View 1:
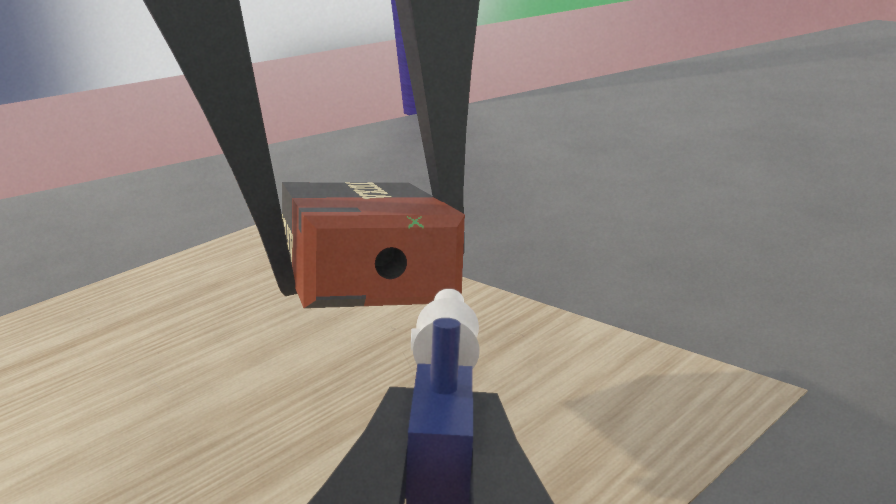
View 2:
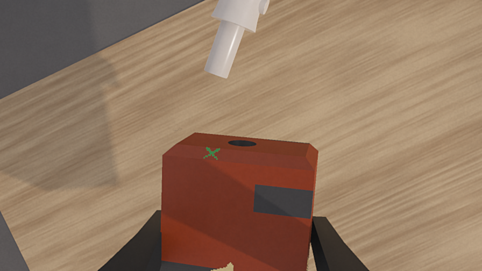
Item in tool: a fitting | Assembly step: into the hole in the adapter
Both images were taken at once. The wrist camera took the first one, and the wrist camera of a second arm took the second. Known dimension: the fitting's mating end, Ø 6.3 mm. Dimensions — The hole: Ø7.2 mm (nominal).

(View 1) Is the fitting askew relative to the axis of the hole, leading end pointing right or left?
Right

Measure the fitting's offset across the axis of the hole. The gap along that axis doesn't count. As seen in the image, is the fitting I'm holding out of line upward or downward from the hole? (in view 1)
downward

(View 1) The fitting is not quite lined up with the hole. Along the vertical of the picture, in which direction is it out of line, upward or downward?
Downward

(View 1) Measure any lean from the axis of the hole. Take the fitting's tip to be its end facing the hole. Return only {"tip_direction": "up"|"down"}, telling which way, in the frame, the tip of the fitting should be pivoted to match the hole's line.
{"tip_direction": "down"}

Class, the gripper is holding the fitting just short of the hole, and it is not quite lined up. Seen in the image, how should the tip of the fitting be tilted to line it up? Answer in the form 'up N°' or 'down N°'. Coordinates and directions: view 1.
down 5°

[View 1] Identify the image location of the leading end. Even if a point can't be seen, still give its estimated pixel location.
(449, 302)

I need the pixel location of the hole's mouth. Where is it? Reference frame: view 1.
(391, 263)

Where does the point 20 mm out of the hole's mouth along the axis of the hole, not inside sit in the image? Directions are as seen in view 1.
(411, 285)

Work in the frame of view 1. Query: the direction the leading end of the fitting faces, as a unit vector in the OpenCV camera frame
[0.02, -0.29, 0.96]

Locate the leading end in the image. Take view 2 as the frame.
(215, 74)

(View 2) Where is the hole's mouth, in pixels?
(242, 143)

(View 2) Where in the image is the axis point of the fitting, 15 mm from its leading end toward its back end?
(235, 17)

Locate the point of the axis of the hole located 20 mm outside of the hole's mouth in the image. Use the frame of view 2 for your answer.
(246, 61)

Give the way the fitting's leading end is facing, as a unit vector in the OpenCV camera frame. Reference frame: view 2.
[-0.34, 0.93, 0.15]

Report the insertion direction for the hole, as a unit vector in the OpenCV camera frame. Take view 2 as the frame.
[-0.05, 0.98, 0.20]

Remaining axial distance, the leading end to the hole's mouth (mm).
16 mm

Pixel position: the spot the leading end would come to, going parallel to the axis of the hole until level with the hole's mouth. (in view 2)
(212, 136)

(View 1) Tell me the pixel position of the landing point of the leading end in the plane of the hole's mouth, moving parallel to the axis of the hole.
(429, 284)

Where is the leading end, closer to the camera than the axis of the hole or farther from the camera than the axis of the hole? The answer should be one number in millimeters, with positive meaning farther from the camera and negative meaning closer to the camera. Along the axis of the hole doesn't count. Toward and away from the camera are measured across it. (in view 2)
7

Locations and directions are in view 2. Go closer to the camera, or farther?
Closer.
